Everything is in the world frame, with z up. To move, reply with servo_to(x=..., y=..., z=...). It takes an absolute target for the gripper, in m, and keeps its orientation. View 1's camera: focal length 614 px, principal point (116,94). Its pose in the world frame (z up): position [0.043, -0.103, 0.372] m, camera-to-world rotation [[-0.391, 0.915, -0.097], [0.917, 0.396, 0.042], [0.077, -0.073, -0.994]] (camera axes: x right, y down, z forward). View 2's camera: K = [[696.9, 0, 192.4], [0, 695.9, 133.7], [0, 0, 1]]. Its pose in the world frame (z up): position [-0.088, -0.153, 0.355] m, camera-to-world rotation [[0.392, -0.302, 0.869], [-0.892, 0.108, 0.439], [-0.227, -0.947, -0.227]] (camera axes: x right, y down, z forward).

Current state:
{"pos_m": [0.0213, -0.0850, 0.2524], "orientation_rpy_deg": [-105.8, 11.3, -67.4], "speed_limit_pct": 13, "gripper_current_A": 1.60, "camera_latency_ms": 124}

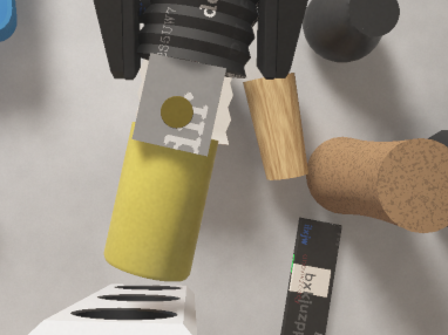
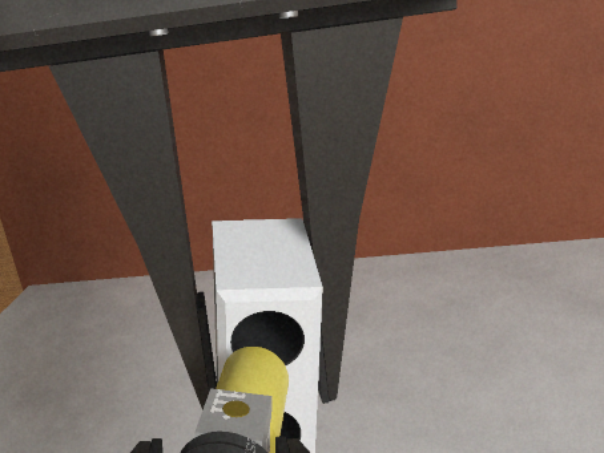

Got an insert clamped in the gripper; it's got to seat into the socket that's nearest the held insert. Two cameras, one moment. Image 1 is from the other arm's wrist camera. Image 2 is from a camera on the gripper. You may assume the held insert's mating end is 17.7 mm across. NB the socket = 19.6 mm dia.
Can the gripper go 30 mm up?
servo_to(x=0.0213, y=-0.0850, z=0.2824)
